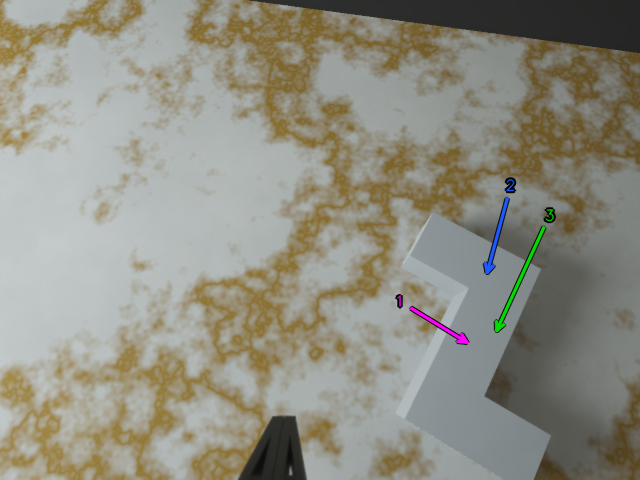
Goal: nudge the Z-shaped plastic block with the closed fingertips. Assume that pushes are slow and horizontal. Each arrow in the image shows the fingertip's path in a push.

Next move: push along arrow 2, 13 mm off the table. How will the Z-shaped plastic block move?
It slides along with almost no turn.
